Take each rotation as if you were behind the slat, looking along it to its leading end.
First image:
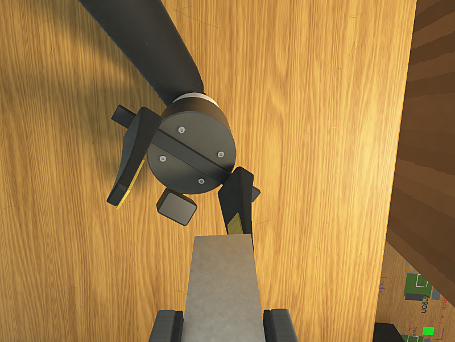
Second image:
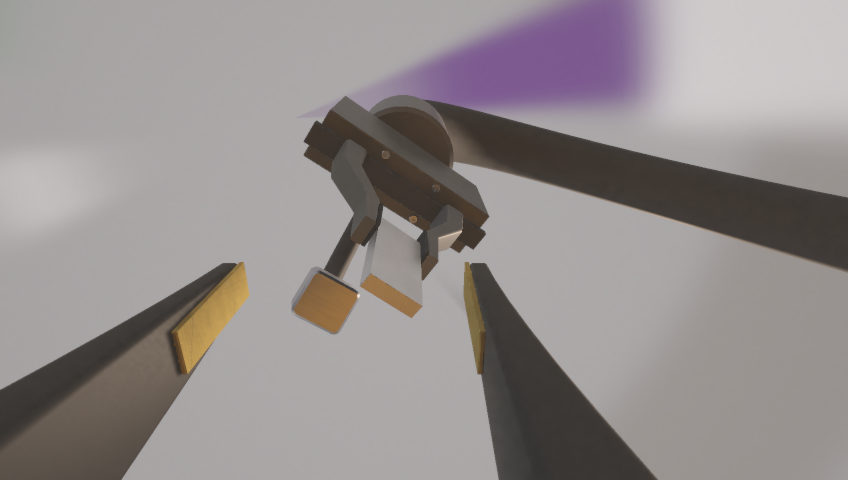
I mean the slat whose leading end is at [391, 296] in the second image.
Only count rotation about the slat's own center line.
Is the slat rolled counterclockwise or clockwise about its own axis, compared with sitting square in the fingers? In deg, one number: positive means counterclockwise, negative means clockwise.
2.9
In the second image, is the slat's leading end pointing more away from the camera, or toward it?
Toward
